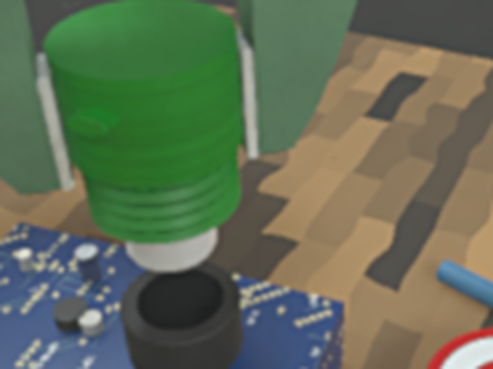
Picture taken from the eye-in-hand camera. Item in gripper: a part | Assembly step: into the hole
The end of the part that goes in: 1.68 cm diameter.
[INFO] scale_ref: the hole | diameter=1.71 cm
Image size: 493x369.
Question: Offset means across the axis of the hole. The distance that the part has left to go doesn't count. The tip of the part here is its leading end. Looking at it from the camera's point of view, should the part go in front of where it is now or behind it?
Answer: front
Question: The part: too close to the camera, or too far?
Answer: Too far
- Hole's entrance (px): (180, 298)
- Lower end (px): (172, 242)
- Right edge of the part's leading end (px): (214, 235)
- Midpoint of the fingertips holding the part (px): (160, 161)
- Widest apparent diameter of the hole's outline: 89 px
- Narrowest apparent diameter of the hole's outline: 61 px
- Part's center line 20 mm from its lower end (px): (159, 154)
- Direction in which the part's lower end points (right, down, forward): [0.00, 0.82, 0.58]
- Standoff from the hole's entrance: 11.9 mm
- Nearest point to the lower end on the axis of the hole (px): (173, 252)
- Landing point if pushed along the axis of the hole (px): (178, 288)
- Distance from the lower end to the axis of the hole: 2.9 mm
